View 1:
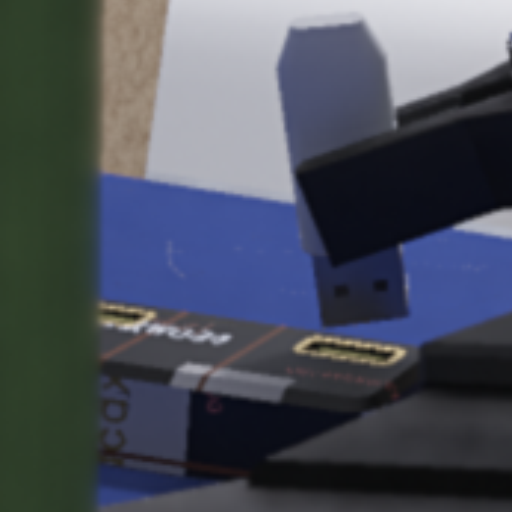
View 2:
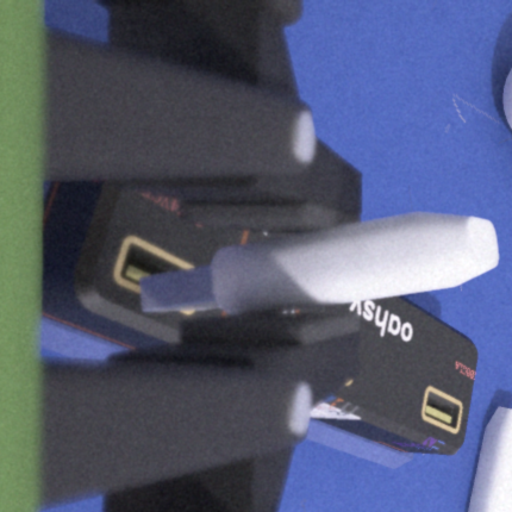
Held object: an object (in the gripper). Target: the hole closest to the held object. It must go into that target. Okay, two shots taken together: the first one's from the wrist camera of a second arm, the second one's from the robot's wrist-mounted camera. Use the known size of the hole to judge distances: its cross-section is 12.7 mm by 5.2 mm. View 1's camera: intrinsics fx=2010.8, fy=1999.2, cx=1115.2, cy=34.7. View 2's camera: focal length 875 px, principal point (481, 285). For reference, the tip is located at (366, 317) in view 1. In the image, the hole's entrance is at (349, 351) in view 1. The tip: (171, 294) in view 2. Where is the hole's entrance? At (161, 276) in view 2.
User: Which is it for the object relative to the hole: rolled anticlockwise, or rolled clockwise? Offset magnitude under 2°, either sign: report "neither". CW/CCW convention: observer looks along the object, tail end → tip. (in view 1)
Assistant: Anticlockwise
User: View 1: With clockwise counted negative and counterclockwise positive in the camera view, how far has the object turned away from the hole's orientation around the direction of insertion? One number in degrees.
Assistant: +22°
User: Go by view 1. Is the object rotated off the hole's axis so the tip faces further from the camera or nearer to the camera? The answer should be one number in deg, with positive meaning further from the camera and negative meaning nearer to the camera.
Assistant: 6
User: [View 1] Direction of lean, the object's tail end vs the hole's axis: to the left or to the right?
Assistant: Left
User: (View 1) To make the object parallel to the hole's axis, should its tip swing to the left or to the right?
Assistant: Left
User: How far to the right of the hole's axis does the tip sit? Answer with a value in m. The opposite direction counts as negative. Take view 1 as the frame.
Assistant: 0.0019
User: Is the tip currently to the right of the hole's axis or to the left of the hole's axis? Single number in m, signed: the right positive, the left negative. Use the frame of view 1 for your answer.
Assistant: 0.0019
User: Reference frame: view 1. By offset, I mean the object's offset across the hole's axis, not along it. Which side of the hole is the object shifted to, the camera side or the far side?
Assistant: The far side, 2.6 mm.
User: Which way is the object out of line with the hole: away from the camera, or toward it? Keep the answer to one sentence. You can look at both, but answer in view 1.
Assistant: It is out of line away from the camera.
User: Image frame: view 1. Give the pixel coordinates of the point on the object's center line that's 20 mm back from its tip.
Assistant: (349, 190)
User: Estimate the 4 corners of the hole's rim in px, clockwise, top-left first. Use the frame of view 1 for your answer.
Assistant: (298, 349), (315, 339), (400, 352), (385, 362)
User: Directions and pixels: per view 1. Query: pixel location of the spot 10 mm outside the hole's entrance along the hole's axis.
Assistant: (355, 284)
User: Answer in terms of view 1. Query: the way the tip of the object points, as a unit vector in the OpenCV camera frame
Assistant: [0.01, 0.95, 0.30]
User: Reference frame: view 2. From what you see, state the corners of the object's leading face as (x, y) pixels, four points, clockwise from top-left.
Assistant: (137, 277), (198, 278), (202, 310), (141, 311)
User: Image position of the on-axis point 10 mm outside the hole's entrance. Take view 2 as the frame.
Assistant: (211, 273)
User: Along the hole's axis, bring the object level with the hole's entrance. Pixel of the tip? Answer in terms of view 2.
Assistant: (150, 295)
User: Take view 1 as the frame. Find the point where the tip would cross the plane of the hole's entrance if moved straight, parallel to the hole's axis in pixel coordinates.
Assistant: (364, 345)
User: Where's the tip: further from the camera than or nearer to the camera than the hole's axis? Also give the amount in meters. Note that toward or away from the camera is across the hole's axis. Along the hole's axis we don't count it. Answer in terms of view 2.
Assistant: Nearer, 0.0020 m
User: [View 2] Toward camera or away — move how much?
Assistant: 2.0 mm away from the camera.
